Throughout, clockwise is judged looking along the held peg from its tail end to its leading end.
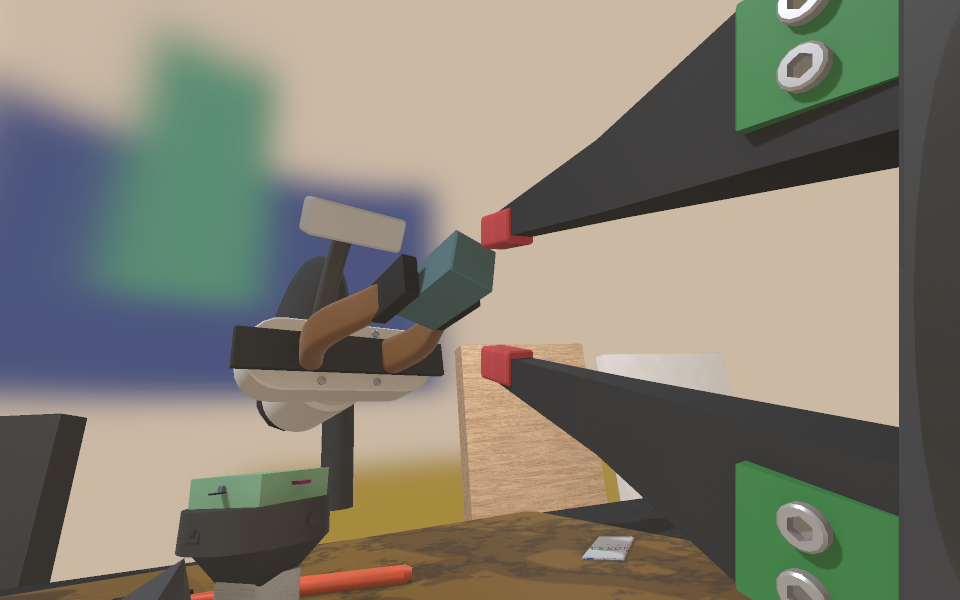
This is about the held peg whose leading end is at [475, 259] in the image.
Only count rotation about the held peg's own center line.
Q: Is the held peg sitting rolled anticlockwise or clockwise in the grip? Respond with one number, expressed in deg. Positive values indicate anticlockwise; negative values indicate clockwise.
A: 16

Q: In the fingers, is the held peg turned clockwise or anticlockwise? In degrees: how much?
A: Anticlockwise, 16°
